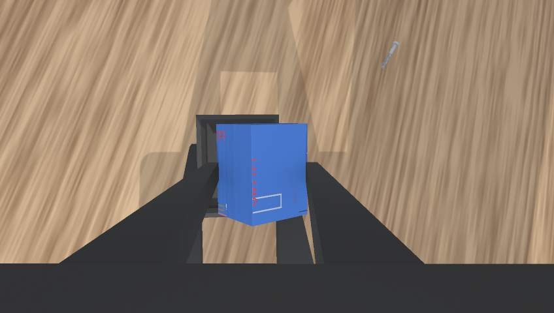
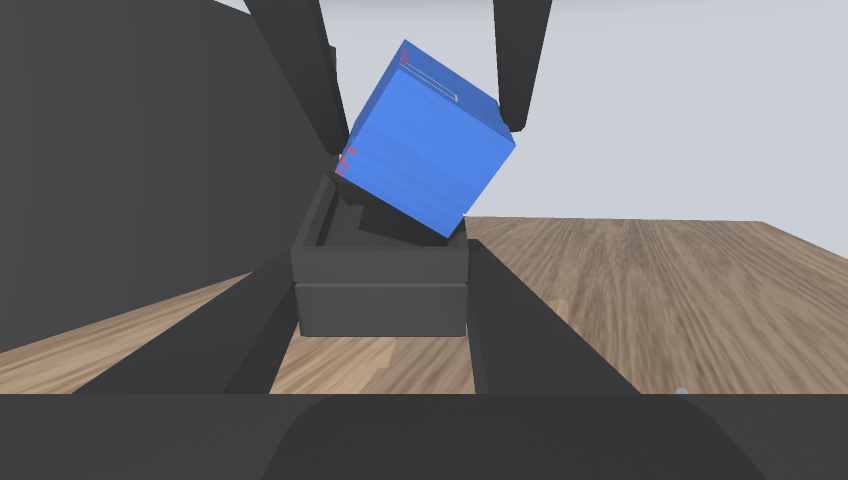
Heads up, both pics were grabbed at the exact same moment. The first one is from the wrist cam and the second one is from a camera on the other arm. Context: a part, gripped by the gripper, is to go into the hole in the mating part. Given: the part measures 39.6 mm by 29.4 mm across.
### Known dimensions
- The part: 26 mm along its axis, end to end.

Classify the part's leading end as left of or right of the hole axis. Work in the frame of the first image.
right

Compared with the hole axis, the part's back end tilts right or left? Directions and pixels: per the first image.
right

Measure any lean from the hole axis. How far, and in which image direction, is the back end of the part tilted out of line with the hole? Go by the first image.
33° to the right

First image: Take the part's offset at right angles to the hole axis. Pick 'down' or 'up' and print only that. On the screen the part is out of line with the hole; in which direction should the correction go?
down

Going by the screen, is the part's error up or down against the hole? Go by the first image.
The error is up on the screen.
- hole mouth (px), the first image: [238, 166]
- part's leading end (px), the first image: [245, 166]
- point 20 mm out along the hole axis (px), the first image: [239, 172]
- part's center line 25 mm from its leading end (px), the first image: [279, 172]
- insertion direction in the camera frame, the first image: [-0.11, -0.10, 0.99]
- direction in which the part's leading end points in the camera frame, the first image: [-0.64, -0.07, 0.77]
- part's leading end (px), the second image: [396, 174]
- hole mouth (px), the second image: [386, 205]
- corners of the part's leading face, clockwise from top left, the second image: [354, 122], [443, 176], [447, 238], [334, 172]
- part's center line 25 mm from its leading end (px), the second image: [452, 90]
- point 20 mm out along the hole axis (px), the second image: [383, 129]
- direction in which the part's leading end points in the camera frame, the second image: [-0.54, 0.75, 0.38]
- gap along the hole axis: 8 mm
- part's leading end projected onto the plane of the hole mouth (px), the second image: [397, 204]
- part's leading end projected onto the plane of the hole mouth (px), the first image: [244, 164]

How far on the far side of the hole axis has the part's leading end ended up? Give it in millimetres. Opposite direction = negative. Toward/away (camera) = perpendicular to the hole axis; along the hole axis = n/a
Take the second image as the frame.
+1

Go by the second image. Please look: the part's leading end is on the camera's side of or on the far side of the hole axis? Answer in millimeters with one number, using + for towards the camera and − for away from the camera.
-1
